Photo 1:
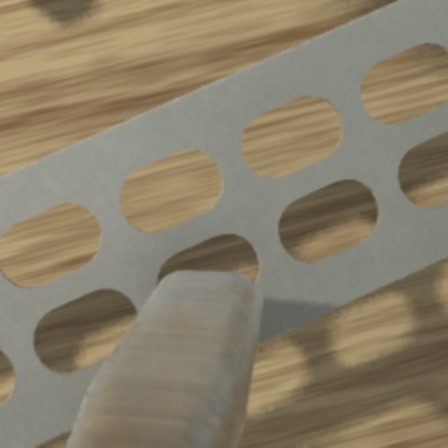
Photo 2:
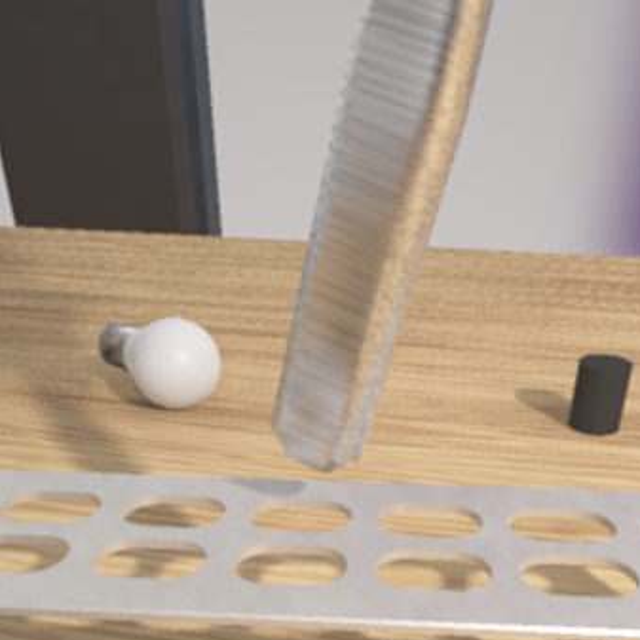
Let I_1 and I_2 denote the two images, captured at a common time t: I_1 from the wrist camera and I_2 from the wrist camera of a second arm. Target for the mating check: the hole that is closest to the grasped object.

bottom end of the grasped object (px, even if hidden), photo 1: (210, 296)
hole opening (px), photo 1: (209, 276)
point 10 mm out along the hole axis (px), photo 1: (220, 288)
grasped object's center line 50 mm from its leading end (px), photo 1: (169, 396)
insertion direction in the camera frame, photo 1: [-0.03, 0.06, 1.00]
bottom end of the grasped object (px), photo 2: (311, 457)
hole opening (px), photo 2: (300, 515)
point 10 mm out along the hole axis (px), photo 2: (299, 464)
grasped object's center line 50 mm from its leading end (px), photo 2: (396, 129)
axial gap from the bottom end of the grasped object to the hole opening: 11 mm
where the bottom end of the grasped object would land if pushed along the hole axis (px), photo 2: (312, 515)
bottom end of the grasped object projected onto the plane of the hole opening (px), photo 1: (198, 282)
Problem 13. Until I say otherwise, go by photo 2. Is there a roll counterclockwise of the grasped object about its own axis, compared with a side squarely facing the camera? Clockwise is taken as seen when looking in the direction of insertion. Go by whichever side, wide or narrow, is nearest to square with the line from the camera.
no
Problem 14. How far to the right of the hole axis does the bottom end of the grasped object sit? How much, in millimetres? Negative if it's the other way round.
2
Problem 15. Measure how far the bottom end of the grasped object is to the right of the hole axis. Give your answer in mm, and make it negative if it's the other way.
2
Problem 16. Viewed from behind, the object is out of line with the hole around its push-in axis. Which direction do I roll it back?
Counterclockwise
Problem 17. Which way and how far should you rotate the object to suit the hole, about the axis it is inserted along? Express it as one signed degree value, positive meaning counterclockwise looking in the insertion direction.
+23°
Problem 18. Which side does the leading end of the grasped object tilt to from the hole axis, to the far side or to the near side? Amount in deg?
far side, 7°
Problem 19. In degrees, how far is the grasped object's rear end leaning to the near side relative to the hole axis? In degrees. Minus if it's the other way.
7
